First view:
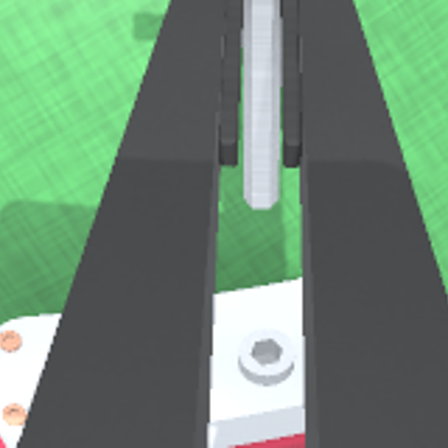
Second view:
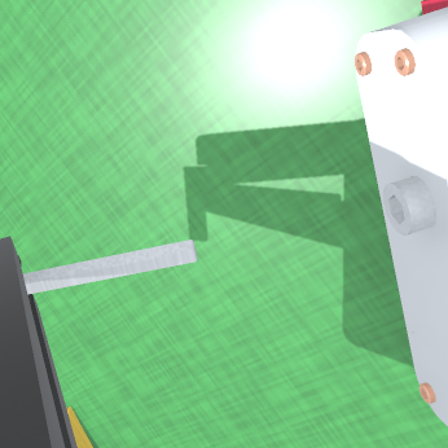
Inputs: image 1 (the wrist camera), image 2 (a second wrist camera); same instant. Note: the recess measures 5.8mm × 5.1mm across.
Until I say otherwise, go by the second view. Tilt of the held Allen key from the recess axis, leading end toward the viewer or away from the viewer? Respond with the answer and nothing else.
Toward
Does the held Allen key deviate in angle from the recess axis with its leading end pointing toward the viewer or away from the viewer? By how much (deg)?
Toward, 9.9°
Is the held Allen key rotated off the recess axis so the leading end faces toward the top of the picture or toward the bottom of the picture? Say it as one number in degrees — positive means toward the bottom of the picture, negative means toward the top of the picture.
5.6
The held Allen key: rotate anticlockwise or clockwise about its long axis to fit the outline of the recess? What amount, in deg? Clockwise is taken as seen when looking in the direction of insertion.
Anticlockwise, 13.4°
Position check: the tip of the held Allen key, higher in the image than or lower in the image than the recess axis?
Higher
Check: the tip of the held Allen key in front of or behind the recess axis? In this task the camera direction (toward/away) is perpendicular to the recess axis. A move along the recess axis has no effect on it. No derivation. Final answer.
Behind
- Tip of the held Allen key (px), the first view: [261, 200]
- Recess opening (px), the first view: [266, 351]
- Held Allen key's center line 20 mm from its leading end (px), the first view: [261, 97]
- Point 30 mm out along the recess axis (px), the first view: [269, 266]
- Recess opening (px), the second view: [396, 209]
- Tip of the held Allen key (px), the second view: [195, 250]
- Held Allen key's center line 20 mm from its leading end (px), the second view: [99, 269]
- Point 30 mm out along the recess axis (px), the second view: [234, 257]
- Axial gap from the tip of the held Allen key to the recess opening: 36 mm
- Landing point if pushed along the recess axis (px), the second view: [373, 197]
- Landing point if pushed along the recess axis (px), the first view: [259, 310]
